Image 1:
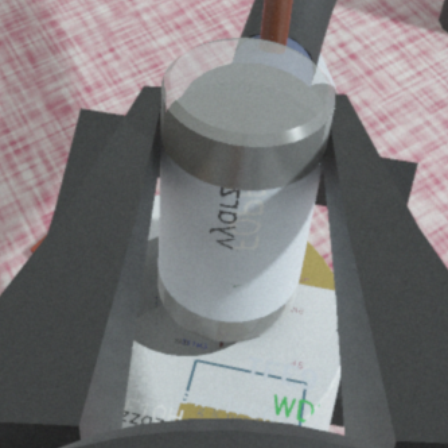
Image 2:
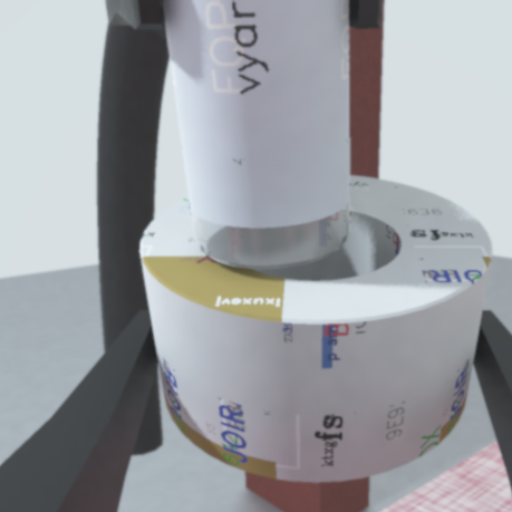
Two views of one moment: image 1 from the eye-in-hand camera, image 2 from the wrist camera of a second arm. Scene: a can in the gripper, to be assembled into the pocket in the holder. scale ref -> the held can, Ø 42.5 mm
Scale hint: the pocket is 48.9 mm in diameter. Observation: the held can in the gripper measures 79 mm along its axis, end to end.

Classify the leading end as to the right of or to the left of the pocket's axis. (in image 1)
right
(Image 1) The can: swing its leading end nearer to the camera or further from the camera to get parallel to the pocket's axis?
nearer
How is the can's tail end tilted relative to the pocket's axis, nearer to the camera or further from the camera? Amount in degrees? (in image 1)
nearer, 3 deg
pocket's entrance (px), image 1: (187,289)
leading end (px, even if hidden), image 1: (226,286)
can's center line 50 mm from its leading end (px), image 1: (239,168)
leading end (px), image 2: (273,240)
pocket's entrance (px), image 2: (315,239)
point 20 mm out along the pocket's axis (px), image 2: (315,170)
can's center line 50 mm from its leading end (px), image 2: (259,42)
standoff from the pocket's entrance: 1.2 mm
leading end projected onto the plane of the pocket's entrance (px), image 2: (273,244)
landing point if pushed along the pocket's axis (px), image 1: (226,289)
